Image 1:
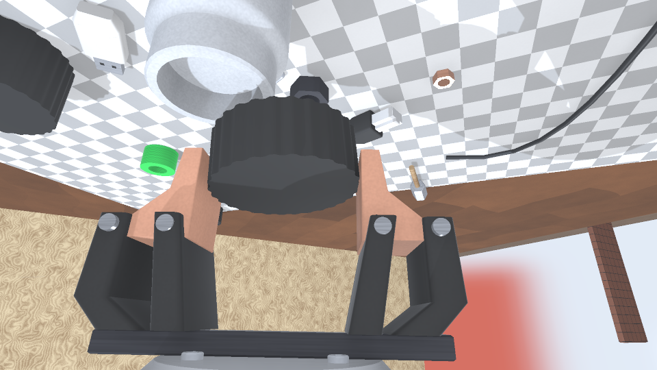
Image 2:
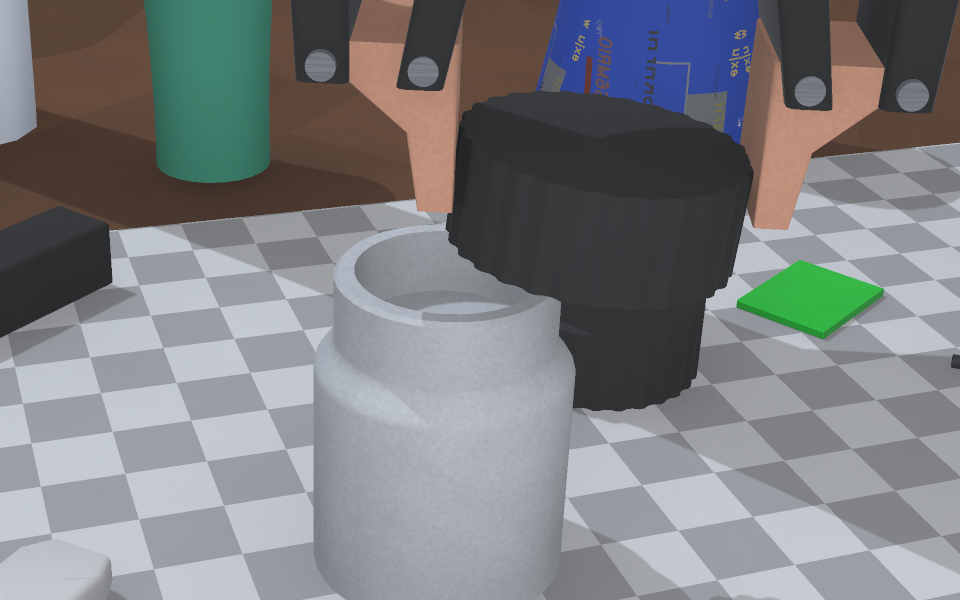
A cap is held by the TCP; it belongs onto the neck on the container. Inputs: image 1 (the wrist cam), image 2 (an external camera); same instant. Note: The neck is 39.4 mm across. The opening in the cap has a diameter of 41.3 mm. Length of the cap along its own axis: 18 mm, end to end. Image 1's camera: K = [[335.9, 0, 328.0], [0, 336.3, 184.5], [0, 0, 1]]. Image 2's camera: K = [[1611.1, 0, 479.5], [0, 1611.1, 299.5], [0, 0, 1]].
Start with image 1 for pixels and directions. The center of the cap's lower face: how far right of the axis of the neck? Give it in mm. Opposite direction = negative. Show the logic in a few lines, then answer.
Leading end at [285, 140], neck at [212, 93]
Gap along the axis ≈ 11.0 mm
Pushed straight on, it lands at [287, 113]
Its miss has a component of 77.1 px right
Scale that way ≈ 3.09 px/mm
Offset = 77.1 / 3.09 = 25.0 mm
Answer: +25.0
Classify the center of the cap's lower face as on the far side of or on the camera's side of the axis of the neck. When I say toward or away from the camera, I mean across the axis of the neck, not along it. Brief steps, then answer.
Image 1: leading end at [285, 140], neck at [212, 93]
Image 2: leading end at [589, 245], neck at [448, 270]
Let g be the gap along the axis, d the offset away from image 1's camera, and s the offset to the right in image 1
s ≈ 24.9 mm
In image 1 it looks 9.3 mm out along the axis: 0.82 g + 0.56 d - 0.07 s = 9.3
In image 2 it looks 5.0 mm out along the axis: 0.9 g - 0.42 d - 0.13 s = 5.0
Solving: g = 10.9 mm, d = 3.8 mm
Answer: far side
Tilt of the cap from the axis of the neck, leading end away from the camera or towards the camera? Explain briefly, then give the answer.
If it were straight, the cap would be seen about 61° from end-on
It's seen about 59° from end-on
Its back end leans 61 - 59 = 2° towards the camera, so its leading end points away from the camera
Answer: away
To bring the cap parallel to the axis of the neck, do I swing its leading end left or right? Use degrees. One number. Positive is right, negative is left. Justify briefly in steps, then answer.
Leading end at [285, 140]
10 mm back along its center line: [285, 167]
If it were straight, that would be at [283, 168]
The difference has a component of 2.3 px right
At about 3.09 px/mm, that's 2.3 / 3.09 = 0.7 mm
Its back end leans asin(0.7 / 10) = 4° that way, so its leading end points left
Answer: +4
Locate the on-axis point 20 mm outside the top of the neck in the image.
[202, 149]
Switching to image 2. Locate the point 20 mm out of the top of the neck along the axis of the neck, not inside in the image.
[452, 162]
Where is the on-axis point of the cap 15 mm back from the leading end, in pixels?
[604, 159]
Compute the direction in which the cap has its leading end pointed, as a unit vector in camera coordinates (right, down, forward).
[-0.13, 0.89, 0.43]
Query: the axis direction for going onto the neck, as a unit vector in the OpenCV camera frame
[-0.05, 0.89, 0.46]
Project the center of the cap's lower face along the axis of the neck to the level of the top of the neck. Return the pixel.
[583, 305]
